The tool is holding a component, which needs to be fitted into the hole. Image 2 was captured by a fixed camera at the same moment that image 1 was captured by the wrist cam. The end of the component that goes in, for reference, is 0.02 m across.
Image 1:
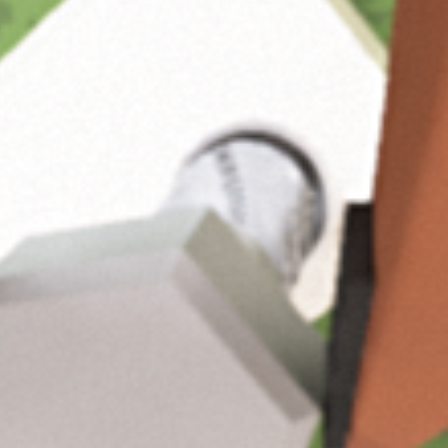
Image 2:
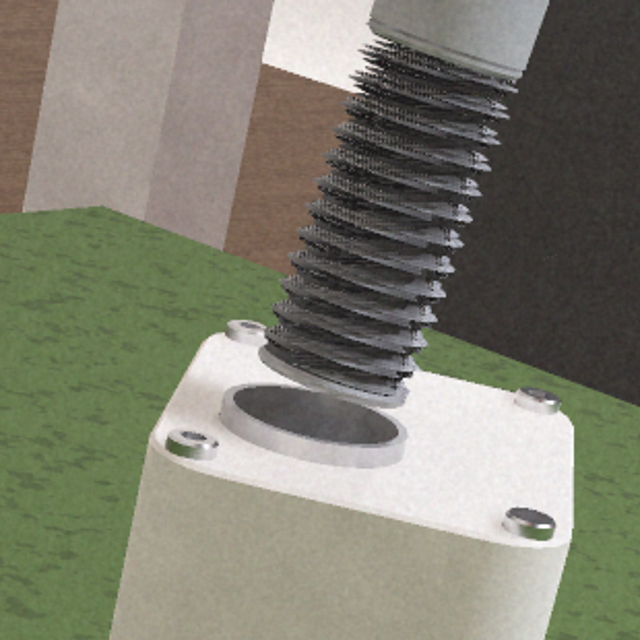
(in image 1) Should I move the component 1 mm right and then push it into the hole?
No. Swing the component's back end 8° right, pivoting on its tip. Then make that move, and slide it straight in.
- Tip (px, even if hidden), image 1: [244, 216]
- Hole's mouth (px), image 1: [252, 208]
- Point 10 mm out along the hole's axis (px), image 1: [253, 227]
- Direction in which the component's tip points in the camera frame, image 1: [0.13, -0.46, 0.88]
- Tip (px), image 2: [330, 381]
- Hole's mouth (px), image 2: [316, 414]
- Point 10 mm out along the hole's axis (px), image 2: [333, 336]
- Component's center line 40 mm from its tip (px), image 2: [440, 62]
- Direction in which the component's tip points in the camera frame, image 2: [-0.31, 0.89, 0.33]
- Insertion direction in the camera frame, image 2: [-0.20, 0.89, 0.40]
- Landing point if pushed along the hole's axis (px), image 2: [322, 414]
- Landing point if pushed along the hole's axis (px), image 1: [243, 208]

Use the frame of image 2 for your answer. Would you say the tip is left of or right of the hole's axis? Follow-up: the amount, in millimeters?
Right, 1 mm

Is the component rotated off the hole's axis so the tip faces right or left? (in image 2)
Left

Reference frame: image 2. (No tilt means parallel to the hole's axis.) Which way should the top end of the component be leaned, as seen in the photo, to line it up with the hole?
Left
